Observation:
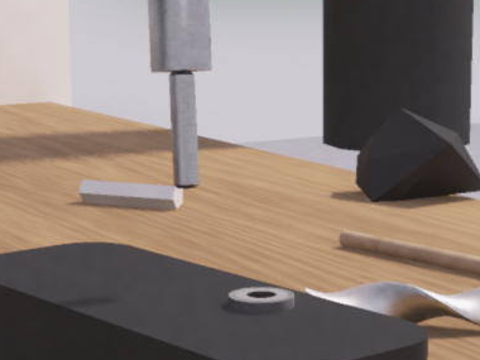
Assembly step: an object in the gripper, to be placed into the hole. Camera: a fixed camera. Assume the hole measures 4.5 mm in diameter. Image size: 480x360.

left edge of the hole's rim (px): (246,294)
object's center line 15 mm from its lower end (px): (182,90)

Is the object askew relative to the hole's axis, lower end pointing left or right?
right
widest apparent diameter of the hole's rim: 30 px
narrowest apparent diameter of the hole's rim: 7 px
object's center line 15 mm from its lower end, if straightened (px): (185,91)
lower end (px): (186,188)
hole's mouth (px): (261,294)

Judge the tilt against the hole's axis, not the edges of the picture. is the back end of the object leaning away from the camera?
yes

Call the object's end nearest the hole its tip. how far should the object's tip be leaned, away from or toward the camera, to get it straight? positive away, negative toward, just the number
+7°
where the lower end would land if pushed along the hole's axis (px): (188,276)

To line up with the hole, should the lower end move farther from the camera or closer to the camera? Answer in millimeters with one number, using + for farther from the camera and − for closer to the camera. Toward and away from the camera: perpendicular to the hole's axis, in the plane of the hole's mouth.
-12

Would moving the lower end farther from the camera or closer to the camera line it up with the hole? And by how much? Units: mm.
12 mm closer
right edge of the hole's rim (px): (276,294)
